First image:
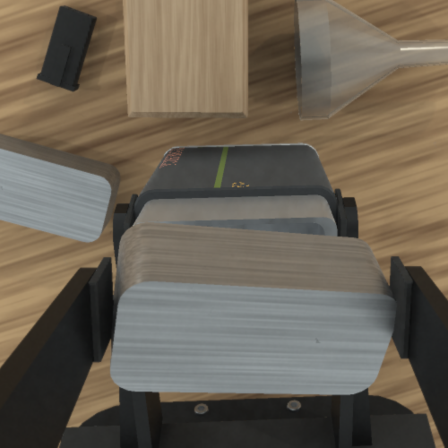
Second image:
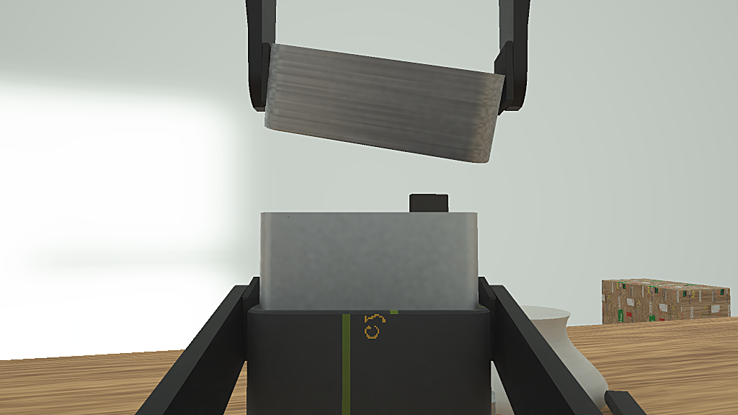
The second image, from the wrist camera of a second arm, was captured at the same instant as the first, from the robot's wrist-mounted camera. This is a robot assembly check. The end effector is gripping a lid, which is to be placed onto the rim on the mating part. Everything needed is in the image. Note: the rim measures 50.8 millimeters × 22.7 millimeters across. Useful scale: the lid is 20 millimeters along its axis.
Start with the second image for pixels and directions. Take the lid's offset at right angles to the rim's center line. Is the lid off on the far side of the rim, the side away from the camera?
Yes
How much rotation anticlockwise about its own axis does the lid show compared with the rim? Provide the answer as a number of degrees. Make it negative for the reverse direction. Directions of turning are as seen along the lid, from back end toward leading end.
-11
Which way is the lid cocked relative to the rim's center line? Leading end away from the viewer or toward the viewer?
Away
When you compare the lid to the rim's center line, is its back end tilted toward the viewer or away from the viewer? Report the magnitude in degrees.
17° toward
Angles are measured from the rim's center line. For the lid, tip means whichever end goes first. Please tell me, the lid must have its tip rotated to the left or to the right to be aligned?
To the right.
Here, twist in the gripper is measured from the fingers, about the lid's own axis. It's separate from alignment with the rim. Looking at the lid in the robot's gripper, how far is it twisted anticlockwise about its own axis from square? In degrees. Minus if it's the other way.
-11
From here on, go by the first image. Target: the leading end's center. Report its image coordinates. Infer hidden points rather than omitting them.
(244, 281)
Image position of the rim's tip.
(234, 263)
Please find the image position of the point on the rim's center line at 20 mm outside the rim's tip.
(232, 294)
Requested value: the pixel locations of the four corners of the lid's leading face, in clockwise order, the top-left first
(122, 219), (377, 238), (347, 333), (110, 323)
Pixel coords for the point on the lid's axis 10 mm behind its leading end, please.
(250, 310)
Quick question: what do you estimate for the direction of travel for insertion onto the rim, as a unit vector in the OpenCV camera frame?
[-0.04, -0.24, 0.97]
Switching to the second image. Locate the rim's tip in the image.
(368, 214)
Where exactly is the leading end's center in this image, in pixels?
(379, 140)
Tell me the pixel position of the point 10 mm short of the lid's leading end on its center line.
(385, 100)
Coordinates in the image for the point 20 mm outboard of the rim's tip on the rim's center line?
(368, 134)
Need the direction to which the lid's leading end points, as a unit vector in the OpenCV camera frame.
[-0.14, 0.96, 0.24]
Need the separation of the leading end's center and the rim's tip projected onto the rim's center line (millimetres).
19.0
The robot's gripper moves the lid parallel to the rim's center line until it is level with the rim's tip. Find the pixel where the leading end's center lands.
(379, 215)
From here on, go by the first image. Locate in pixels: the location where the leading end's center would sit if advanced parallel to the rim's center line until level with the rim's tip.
(245, 253)
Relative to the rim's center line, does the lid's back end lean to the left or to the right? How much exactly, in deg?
9° right
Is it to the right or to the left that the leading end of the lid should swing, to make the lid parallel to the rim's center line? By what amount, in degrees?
9° right
